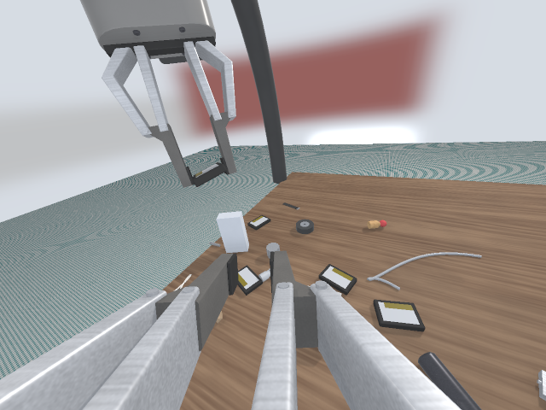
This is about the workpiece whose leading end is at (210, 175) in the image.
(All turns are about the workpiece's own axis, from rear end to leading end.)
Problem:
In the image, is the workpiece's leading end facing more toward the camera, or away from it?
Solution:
Toward
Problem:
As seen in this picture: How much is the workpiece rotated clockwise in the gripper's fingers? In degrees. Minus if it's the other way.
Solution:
-13
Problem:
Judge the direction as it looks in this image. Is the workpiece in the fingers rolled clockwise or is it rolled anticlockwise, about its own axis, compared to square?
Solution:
Anticlockwise
